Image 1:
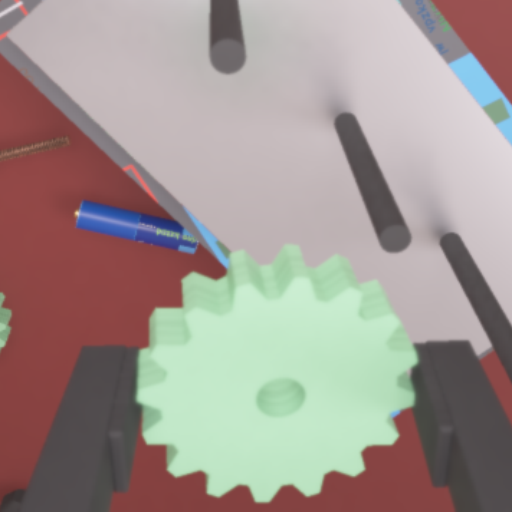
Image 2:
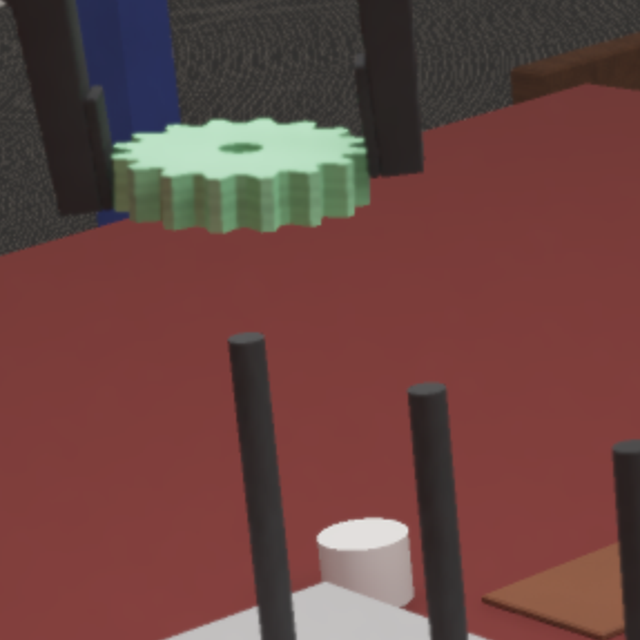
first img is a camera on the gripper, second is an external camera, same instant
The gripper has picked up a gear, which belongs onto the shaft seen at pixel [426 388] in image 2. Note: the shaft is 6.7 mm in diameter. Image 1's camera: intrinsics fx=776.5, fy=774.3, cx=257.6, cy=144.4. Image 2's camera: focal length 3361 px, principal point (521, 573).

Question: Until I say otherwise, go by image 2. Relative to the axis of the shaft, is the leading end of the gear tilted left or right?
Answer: Left

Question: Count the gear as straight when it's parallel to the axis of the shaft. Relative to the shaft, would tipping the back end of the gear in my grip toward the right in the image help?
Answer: No

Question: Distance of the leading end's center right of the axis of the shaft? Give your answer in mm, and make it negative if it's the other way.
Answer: -28.0

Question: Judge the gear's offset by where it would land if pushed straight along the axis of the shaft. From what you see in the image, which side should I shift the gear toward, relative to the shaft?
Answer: The right
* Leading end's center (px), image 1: (272, 359)
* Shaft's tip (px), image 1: (395, 239)
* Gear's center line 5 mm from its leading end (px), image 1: (276, 379)
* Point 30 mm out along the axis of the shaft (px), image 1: (433, 329)
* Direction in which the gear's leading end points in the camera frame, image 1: [-0.12, -0.40, 0.91]
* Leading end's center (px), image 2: (242, 200)
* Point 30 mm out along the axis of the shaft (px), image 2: (411, 218)
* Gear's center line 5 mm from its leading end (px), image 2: (241, 171)
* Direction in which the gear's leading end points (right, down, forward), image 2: [0.01, 0.94, 0.35]
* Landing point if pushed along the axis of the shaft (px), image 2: (264, 401)
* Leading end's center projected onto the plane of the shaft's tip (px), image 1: (259, 246)
